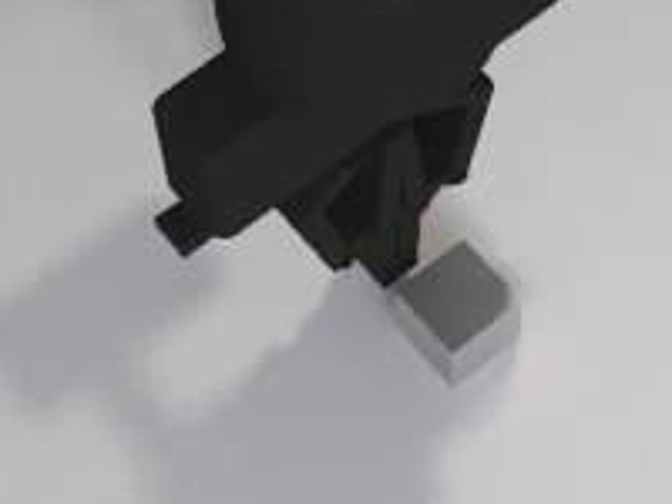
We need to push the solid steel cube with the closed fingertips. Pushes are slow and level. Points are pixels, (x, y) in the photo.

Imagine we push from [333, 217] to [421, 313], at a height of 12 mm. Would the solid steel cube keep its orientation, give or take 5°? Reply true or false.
false
